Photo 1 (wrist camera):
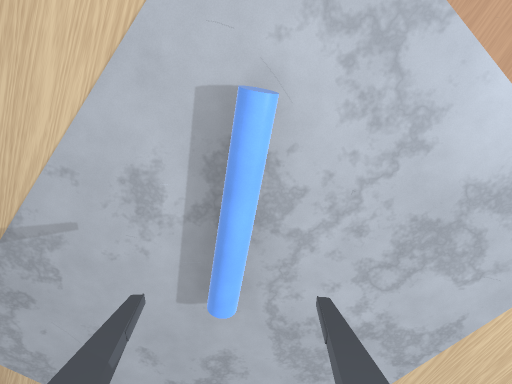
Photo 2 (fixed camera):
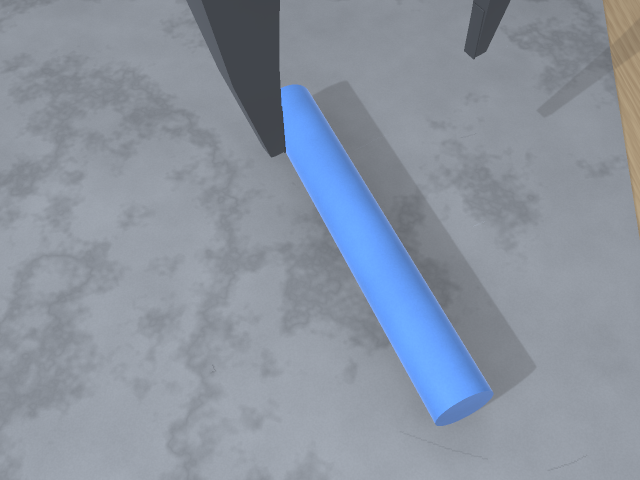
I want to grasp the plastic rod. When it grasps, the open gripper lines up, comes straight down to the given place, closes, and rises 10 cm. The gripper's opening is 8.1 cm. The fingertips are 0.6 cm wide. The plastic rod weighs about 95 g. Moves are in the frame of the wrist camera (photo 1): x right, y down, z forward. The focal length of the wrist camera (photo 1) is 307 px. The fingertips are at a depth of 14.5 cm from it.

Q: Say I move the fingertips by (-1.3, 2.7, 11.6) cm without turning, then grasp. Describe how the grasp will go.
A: It's held firmly, and lifts cleanly.

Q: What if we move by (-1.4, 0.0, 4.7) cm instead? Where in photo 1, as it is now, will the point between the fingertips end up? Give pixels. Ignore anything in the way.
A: (214, 273)

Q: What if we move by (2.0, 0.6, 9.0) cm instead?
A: (266, 266)

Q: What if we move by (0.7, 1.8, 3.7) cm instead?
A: (248, 307)

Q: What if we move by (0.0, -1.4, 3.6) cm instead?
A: (235, 254)

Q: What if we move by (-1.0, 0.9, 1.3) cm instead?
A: (212, 307)

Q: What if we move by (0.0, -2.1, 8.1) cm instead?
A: (239, 232)

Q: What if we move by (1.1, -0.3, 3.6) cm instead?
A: (254, 273)

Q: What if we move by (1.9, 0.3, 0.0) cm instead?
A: (271, 305)
